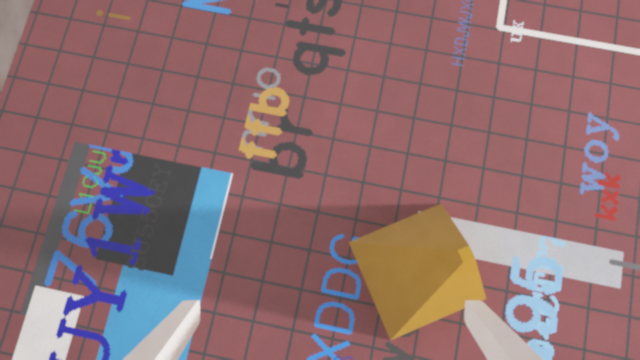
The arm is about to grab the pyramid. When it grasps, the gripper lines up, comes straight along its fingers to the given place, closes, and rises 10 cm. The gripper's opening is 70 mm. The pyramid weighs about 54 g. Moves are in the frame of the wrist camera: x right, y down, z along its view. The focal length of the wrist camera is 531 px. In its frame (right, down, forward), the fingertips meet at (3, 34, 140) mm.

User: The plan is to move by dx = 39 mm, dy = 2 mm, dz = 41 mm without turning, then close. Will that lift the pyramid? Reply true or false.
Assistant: true

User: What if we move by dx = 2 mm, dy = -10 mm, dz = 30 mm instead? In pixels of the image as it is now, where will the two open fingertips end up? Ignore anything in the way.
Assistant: (225, 256) and (444, 256)

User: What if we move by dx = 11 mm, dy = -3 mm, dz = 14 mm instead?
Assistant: (249, 287) and (490, 287)
